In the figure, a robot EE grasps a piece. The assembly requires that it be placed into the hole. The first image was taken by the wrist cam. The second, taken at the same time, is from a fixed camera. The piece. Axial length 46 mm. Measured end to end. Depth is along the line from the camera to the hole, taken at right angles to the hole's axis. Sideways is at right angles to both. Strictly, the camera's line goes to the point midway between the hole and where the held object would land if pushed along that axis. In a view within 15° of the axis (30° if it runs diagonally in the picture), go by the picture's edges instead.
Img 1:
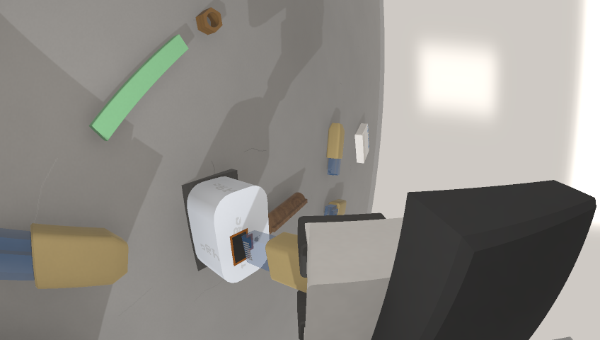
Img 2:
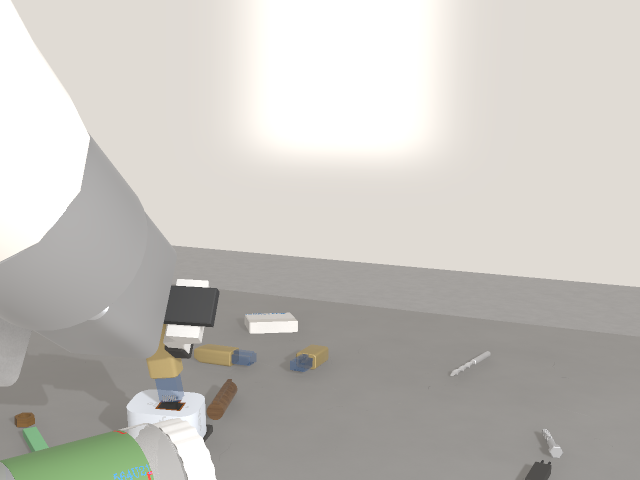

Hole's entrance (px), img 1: (240, 247)
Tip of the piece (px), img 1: (250, 246)
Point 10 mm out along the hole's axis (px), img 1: (258, 257)
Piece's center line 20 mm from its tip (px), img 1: (289, 259)
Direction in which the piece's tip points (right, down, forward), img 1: [-0.77, -0.01, 0.64]
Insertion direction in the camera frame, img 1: [-0.78, -0.15, 0.61]
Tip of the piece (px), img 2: (172, 399)
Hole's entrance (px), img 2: (170, 405)
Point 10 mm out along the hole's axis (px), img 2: (169, 388)
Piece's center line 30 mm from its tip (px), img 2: (161, 348)
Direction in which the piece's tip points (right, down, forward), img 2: [0.14, 0.96, 0.25]
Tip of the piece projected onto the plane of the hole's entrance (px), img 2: (172, 402)
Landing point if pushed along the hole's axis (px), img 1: (246, 244)

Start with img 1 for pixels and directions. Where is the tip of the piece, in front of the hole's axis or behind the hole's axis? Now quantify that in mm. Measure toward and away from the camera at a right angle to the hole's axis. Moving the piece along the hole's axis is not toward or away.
Behind, 2 mm

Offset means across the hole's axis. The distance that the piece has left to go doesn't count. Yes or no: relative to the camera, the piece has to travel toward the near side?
Yes

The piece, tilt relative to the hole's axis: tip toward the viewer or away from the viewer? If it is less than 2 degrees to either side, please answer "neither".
Away

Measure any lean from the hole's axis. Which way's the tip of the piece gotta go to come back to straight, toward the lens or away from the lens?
Toward

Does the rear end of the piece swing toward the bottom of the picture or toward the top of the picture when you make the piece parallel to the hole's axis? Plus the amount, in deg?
Down, 5 degrees

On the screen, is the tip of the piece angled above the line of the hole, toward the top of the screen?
No

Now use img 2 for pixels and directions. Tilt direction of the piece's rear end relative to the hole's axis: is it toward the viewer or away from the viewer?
Away

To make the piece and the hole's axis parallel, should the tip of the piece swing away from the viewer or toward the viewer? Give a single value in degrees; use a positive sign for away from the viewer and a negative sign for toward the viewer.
3
